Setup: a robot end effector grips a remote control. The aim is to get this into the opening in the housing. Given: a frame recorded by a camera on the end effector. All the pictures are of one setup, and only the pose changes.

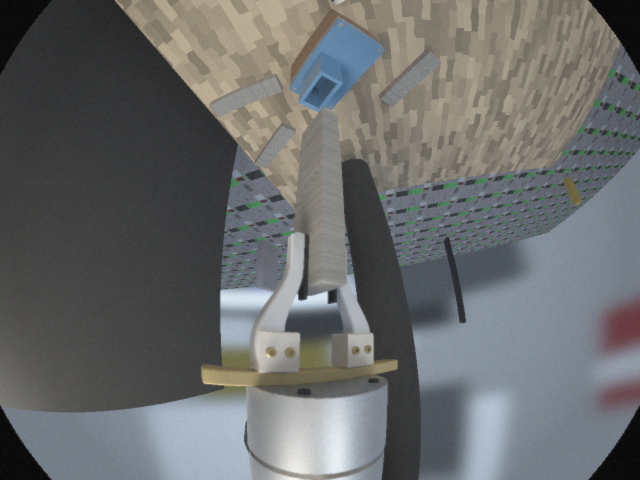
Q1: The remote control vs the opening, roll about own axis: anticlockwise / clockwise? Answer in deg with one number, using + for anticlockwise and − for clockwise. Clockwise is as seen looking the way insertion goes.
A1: 0
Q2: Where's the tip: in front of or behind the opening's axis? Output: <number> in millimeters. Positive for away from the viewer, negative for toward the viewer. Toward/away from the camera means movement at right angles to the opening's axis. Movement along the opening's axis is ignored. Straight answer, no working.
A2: 0
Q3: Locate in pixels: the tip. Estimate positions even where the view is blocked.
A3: (319, 123)
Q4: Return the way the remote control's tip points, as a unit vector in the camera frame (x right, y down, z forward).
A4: [0.01, -0.91, 0.42]

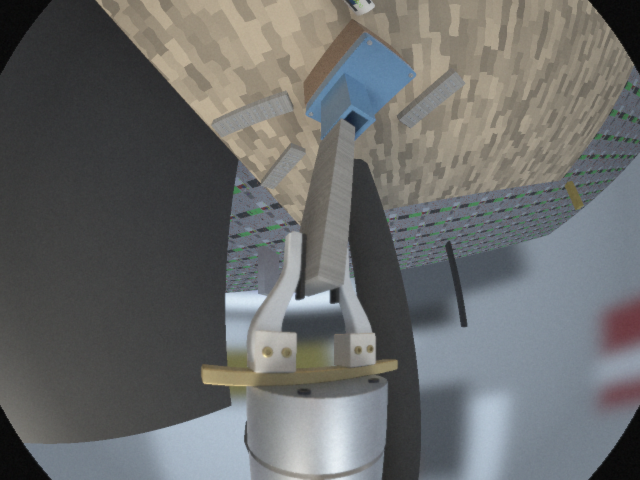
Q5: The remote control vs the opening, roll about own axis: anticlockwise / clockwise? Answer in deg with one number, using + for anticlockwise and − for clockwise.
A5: 0
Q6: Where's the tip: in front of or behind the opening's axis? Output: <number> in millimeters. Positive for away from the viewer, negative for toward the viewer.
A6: +2
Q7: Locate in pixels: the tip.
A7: (337, 134)
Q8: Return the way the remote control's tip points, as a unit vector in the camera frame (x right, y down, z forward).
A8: [0.14, -0.86, 0.49]

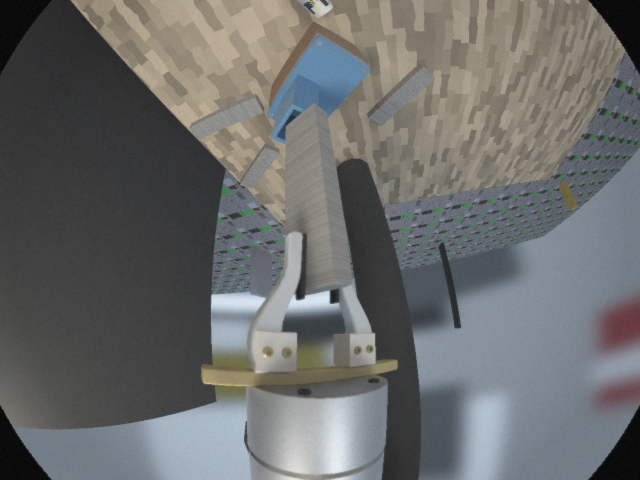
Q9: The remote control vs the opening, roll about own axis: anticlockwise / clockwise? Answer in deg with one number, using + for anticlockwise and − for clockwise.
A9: -14
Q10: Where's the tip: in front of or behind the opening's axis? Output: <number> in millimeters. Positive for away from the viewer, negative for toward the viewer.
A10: -20
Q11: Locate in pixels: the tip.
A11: (305, 118)
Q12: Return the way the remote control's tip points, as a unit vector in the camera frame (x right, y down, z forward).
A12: [-0.08, -0.92, 0.37]

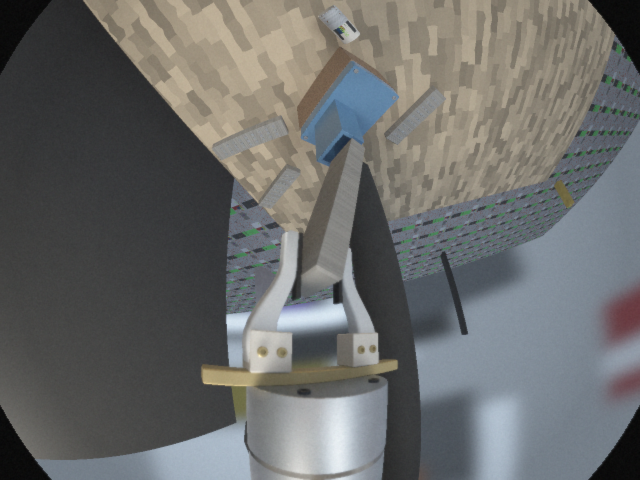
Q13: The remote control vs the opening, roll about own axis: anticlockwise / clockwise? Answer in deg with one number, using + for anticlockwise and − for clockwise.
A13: 0
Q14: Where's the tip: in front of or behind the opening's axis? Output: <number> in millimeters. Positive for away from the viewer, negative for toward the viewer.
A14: -6
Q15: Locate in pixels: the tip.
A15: (347, 154)
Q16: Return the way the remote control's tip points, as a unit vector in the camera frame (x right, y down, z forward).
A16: [0.22, -0.75, 0.63]

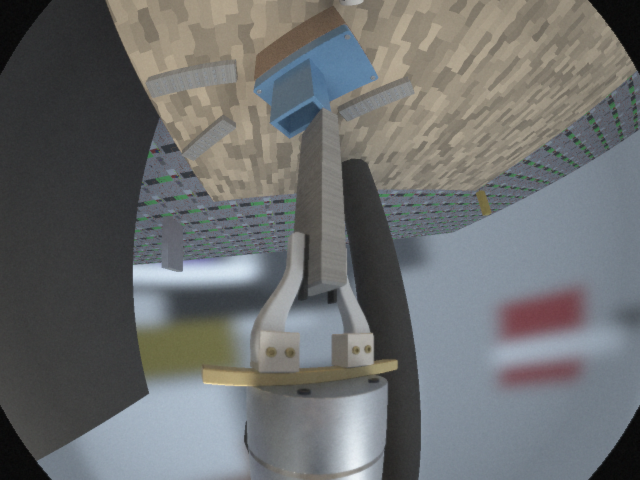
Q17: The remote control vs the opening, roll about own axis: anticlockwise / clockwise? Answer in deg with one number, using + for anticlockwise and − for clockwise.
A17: +25
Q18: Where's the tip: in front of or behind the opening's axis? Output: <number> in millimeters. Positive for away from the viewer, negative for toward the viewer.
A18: +5
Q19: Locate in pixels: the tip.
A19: (319, 123)
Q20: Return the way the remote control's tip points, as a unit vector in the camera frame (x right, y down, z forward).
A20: [0.01, -0.91, 0.42]

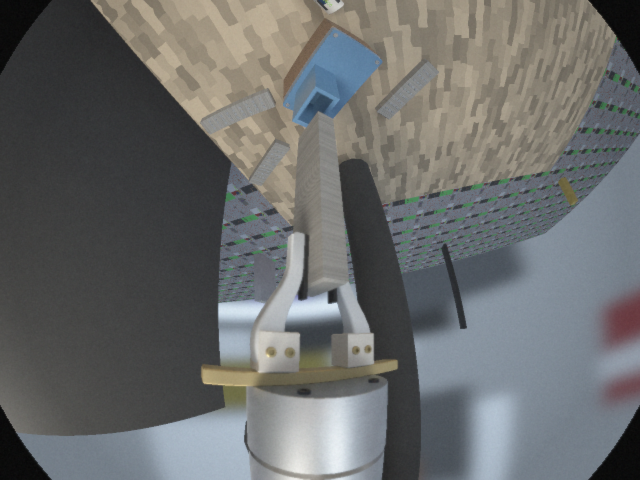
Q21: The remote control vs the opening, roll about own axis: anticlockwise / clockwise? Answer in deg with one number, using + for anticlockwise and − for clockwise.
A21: 0
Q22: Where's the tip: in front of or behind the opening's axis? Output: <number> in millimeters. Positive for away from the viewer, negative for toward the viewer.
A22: 0
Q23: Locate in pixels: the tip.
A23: (315, 127)
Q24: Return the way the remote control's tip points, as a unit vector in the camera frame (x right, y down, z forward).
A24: [-0.02, -0.89, 0.46]

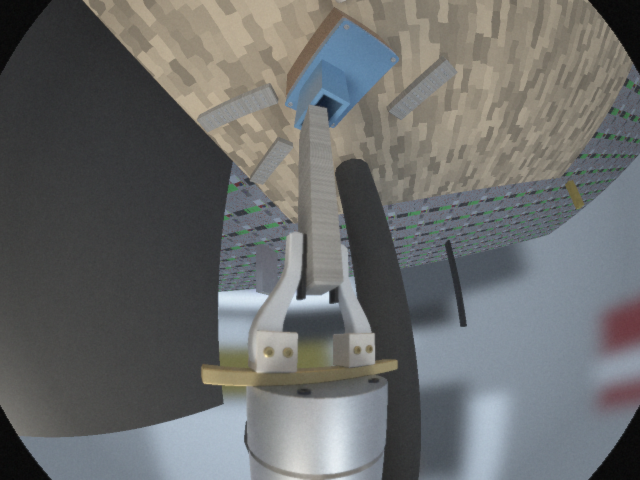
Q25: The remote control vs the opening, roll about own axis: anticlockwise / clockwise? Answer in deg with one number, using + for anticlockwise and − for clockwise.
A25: +15
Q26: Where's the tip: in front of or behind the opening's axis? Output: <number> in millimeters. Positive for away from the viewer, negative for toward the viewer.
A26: +5
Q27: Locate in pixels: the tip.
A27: (312, 121)
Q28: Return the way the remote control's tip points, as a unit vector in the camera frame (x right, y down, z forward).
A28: [-0.04, -0.92, 0.39]

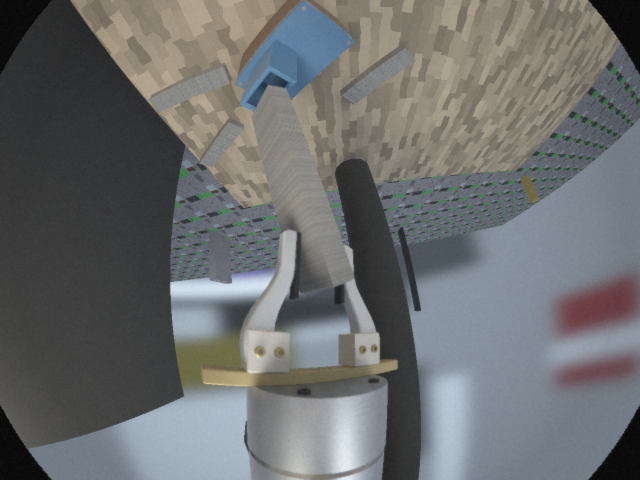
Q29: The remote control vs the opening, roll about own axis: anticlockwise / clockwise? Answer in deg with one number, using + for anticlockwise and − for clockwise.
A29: +11
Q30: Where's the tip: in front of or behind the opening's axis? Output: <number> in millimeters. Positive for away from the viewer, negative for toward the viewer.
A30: -4
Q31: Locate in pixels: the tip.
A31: (267, 102)
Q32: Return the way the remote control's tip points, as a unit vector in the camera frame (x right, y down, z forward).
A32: [-0.31, -0.94, 0.16]
